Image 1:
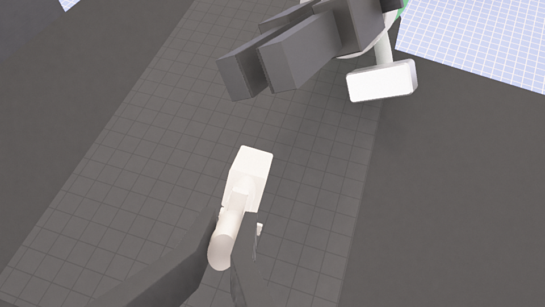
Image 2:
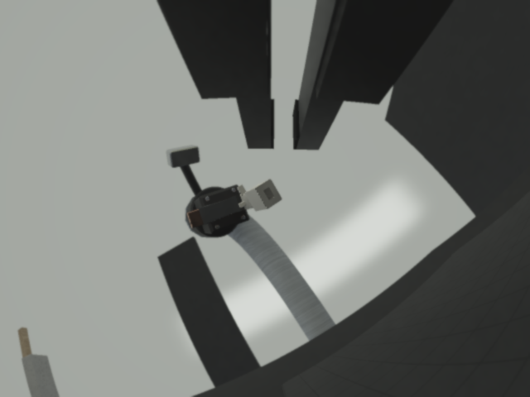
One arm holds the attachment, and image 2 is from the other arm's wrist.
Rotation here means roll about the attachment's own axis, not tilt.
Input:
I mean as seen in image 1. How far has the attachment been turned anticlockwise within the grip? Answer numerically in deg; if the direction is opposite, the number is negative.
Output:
-12

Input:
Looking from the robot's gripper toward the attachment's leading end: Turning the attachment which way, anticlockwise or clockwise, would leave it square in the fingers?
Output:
anticlockwise

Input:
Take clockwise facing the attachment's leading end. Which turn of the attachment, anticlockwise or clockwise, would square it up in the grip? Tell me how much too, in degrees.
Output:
clockwise, 12°

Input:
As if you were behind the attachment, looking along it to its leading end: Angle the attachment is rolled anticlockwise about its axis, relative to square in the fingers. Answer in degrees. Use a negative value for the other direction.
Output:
-12
